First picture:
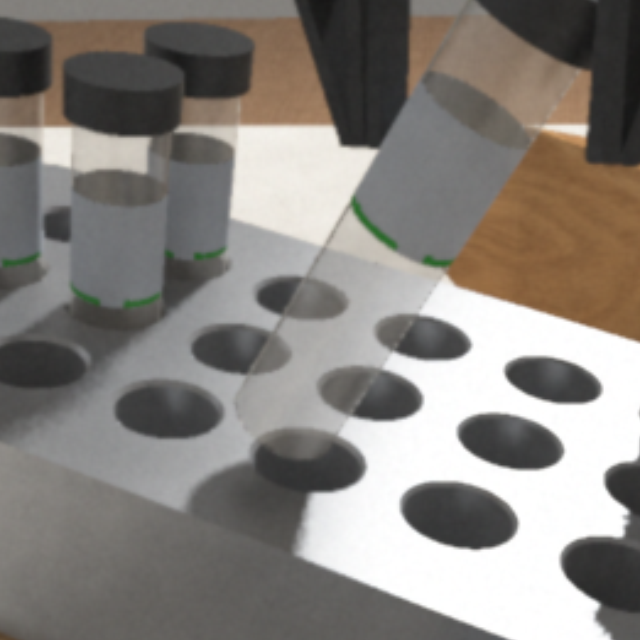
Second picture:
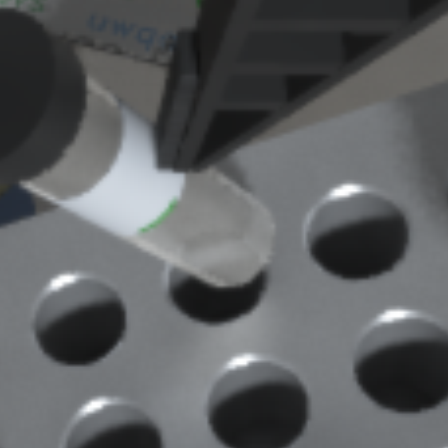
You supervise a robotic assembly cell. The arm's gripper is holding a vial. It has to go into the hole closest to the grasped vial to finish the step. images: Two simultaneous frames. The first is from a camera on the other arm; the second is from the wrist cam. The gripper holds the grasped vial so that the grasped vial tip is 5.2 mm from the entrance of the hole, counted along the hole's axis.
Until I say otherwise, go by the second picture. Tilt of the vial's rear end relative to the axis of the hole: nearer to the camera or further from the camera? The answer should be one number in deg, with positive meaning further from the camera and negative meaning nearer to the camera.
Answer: -8
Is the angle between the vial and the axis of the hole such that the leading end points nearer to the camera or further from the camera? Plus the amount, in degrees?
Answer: Further, 8 degrees
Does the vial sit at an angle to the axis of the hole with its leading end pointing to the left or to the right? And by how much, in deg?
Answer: Right, 20 degrees
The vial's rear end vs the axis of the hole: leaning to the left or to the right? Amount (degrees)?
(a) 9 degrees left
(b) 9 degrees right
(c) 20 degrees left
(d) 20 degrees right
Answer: c
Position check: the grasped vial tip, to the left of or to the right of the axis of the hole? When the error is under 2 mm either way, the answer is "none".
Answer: Right
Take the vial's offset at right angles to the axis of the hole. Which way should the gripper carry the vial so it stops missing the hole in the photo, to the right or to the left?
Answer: It should carry it to the left.
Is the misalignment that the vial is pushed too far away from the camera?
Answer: Yes
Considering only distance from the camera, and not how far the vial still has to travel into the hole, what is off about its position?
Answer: It is too far from the camera
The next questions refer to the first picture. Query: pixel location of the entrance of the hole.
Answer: [308, 459]
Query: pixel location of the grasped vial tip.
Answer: [279, 426]
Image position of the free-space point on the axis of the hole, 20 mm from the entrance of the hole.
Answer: [326, 333]
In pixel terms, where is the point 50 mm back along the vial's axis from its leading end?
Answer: [474, 114]
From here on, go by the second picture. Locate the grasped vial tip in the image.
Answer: [232, 242]
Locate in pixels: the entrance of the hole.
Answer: [215, 277]
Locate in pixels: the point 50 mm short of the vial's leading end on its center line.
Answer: [71, 141]
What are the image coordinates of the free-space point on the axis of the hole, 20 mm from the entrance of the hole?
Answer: [202, 218]
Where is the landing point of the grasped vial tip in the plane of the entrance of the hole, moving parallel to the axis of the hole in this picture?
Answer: [235, 257]
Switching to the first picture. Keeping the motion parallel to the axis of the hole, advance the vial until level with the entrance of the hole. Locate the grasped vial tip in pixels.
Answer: [275, 457]
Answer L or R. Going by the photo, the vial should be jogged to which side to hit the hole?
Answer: R
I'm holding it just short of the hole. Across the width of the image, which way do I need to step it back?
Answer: To the right.
